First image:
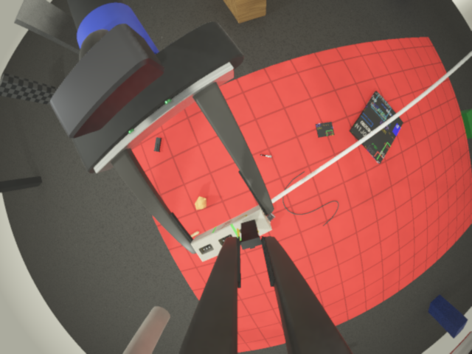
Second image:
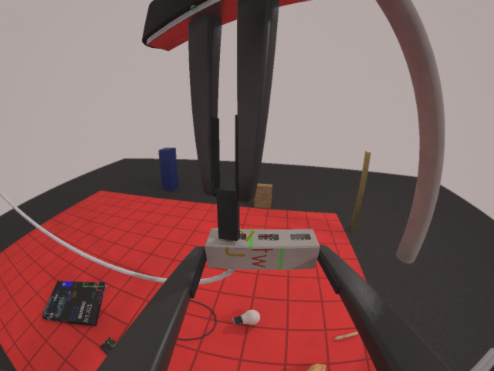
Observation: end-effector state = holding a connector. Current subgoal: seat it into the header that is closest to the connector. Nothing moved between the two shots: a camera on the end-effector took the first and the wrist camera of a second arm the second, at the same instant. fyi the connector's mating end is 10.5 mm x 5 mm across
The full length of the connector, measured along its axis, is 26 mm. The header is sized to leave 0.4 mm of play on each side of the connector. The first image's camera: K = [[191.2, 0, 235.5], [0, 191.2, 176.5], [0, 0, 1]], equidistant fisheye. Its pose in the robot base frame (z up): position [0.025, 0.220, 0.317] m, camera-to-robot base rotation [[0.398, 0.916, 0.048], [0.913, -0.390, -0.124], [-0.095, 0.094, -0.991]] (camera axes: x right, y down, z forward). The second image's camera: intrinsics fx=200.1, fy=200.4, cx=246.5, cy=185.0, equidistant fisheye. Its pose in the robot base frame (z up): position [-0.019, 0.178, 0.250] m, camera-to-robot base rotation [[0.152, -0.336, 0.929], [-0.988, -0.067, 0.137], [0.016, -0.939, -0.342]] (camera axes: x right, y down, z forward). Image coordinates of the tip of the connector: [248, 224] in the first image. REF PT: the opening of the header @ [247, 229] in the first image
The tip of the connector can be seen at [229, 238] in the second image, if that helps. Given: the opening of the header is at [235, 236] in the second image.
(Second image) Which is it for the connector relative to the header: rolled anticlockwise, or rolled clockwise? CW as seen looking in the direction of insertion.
clockwise
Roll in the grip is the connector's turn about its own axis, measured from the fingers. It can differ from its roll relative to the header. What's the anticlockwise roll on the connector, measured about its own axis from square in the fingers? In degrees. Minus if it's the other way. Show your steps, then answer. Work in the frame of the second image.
Across its tip, its midline runs from [219, 236] to [238, 239]
Square in the fingers, that would run from [221, 235] to [237, 240]
So it's rolled about 17° anticlockwise
Answer: 17
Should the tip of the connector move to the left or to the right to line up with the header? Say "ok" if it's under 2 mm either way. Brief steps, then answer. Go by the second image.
Tip at [229, 238], header at [235, 236]
Gap along the axis ≈ 1.6 mm
Pushed straight in, it lands at [229, 240]
Its miss has a component of 6.6 px to the left
Scale that way ≈ 1.86 px/mm
Offset = 6.6 / 1.86 = 3.5 mm
Answer: right
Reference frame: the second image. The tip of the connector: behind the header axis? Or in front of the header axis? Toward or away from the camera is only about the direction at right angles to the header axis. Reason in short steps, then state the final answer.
The second image: tip at [229, 238], header at [235, 236]
The first image: tip at [248, 224], header at [247, 229]
Let g be the gap along the axis, d the offset away from the second image's camera, and s the offset to the right in the second image
s ≈ -3.6 mm
In the second image it looks -0.8 mm out along the axis: 0.82 g + 0.57 d + 0.01 s = -0.8
In the first image it looks 0.5 mm across the axis (right is positive): 0.63 d - 0.77 s = 0.5
Solving: g = 1.6 mm, d = -3.6 mm
Answer: in front
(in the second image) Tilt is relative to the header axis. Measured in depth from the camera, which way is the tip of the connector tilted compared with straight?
Toward the camera
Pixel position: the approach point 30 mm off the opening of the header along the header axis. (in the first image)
[246, 248]
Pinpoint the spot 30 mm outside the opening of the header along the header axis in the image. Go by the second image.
[233, 184]
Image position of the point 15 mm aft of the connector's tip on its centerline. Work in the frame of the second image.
[228, 211]
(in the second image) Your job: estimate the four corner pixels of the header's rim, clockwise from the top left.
[226, 233], [246, 233], [245, 239], [224, 239]
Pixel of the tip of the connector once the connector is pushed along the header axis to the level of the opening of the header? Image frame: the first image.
[248, 223]
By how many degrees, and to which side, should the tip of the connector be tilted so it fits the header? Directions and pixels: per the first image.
4° to the right
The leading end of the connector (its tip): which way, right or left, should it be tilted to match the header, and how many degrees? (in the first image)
Right, 4°
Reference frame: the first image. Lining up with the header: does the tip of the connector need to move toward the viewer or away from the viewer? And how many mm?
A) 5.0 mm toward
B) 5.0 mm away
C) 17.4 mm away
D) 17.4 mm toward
B
